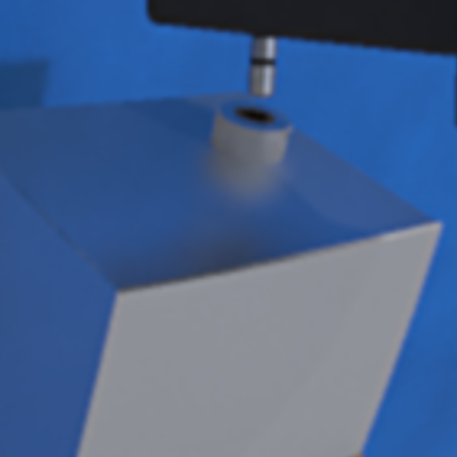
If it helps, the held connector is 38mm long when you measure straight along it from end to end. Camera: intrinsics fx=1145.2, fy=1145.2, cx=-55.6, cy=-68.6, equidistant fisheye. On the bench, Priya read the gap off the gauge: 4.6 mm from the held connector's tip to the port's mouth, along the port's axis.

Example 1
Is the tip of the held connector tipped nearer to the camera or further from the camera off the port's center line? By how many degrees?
Unclear from this view: probably between 28.0 degrees nearer and 4.0 degrees further. A closer look or another angle would help.
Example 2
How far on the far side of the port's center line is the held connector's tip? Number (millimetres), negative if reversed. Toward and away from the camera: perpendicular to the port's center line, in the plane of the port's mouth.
-4.9
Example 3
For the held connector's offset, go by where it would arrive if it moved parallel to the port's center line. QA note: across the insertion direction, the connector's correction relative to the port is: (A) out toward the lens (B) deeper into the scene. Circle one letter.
B
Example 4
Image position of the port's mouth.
[254, 115]
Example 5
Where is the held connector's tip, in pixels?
[260, 96]
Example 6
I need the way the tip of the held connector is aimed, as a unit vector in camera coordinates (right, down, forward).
[-0.04, 1.00, 0.02]
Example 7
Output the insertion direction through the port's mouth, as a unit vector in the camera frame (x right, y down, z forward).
[-0.13, 0.96, 0.26]
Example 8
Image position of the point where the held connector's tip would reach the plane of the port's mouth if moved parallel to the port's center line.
[252, 128]
